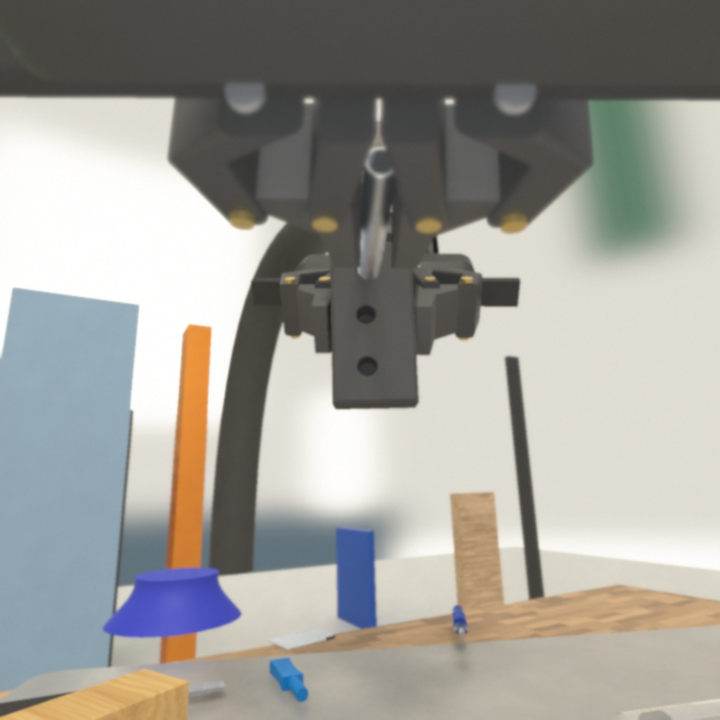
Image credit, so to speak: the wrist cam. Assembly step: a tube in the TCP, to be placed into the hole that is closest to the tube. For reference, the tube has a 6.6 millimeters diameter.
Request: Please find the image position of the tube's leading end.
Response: [369, 269]
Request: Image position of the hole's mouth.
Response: [366, 314]
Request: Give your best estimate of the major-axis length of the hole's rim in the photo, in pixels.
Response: 20 px
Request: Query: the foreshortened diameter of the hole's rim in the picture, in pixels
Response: 19 px
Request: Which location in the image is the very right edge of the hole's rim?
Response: [375, 314]
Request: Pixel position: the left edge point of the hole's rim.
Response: [356, 314]
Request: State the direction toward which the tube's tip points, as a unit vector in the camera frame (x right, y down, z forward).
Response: [-0.03, 0.22, 0.98]
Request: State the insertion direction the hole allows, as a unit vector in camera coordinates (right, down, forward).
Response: [0.02, 0.22, 0.98]
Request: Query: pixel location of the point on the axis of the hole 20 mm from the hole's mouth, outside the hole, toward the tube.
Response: [365, 295]
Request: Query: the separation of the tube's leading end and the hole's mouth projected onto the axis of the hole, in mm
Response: 40.2 mm
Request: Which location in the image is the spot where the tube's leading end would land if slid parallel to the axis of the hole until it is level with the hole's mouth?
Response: [369, 312]
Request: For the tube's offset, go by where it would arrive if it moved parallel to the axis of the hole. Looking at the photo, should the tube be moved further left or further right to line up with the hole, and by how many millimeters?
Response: Further left, 1.3 mm
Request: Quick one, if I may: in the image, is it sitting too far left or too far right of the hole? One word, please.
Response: right
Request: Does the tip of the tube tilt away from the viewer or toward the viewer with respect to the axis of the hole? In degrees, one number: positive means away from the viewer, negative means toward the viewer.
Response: 0
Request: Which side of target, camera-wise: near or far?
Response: Far.
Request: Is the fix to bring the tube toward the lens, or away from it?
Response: Toward the lens, 0.8 mm.
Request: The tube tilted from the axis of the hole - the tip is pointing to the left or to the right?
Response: left
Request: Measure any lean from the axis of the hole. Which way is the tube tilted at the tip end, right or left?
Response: Left
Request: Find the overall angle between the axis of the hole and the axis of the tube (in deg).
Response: 3 deg
